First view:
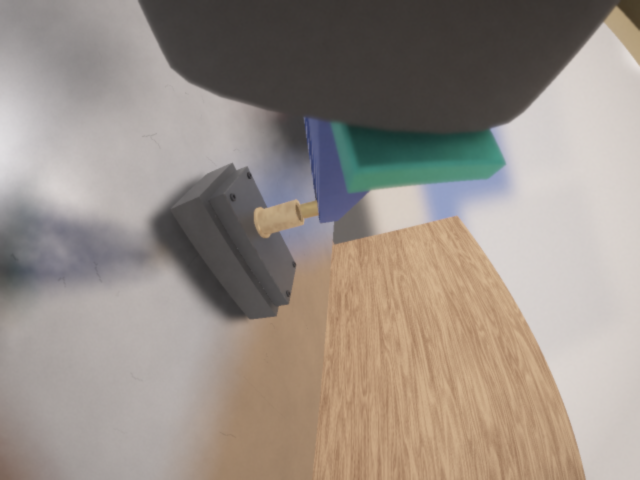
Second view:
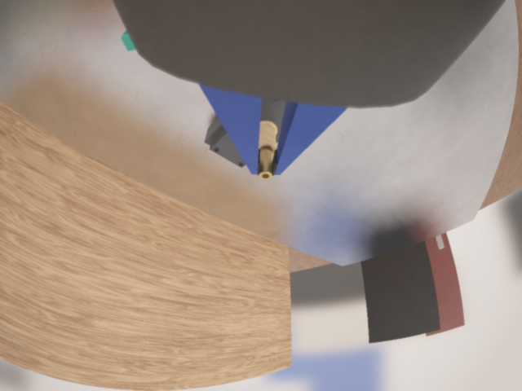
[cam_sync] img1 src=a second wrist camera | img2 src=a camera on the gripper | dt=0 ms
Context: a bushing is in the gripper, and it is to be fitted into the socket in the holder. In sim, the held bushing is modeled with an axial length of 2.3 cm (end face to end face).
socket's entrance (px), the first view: [299, 212]
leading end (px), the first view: [303, 211]
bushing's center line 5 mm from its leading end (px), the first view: [310, 209]
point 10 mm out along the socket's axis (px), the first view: [314, 208]
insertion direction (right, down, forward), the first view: [-0.95, 0.23, 0.24]
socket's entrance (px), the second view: [266, 151]
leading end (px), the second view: [266, 153]
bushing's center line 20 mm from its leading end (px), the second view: [265, 173]
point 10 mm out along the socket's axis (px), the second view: [266, 160]
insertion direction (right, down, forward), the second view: [0.00, -0.84, 0.54]
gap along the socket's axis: 2.6 mm
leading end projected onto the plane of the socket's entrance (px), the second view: [266, 151]
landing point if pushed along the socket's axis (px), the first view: [299, 212]

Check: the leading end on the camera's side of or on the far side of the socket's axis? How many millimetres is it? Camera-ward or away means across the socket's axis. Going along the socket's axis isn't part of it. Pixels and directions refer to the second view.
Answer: far side, 0.1 mm

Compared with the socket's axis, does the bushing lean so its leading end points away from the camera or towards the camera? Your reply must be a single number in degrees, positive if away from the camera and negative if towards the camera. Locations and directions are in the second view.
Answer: 0.1
